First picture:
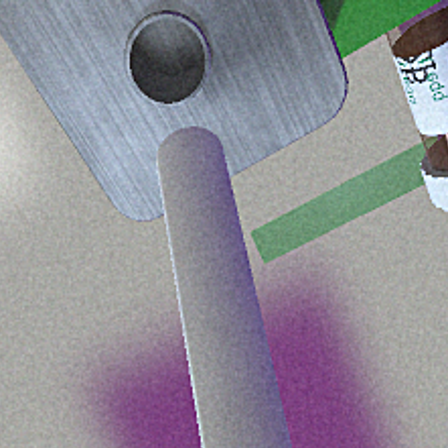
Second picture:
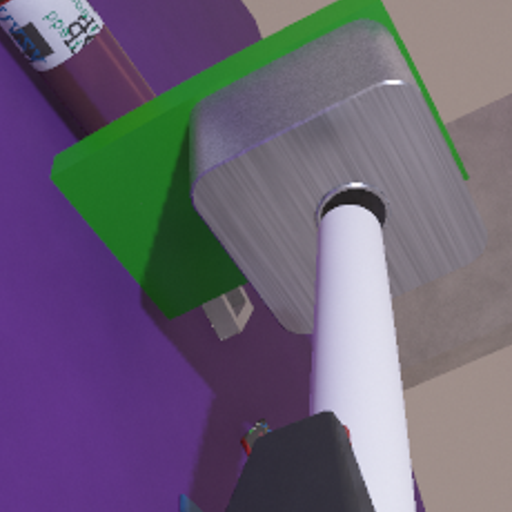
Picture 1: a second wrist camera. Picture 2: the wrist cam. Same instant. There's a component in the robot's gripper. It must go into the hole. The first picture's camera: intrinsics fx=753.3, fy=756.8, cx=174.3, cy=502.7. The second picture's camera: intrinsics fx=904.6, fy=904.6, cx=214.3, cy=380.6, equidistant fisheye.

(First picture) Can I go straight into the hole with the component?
No. Swing the component's back end 10 degrees to the left and 13 degrees toward the viewer, pivoting on its tip. Shift the component 6.9 mm to the left and 10.9 mm toward the viewer. Then guide it straight in.
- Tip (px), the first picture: [189, 158]
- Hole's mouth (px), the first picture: [167, 62]
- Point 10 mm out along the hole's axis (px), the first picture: [165, 77]
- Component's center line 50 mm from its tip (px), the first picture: [223, 332]
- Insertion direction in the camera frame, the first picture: [0.04, -0.73, 0.69]
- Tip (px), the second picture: [349, 235]
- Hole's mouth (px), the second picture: [353, 216]
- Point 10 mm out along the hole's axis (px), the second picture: [359, 238]
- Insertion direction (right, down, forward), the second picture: [-0.04, -0.70, 0.72]
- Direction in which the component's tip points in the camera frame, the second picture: [0.12, -0.50, 0.86]
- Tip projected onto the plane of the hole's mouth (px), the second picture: [334, 179]
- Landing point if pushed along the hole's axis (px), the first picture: [192, 115]

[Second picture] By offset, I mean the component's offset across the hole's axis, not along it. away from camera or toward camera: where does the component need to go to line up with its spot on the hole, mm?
away from camera, 12.7 mm
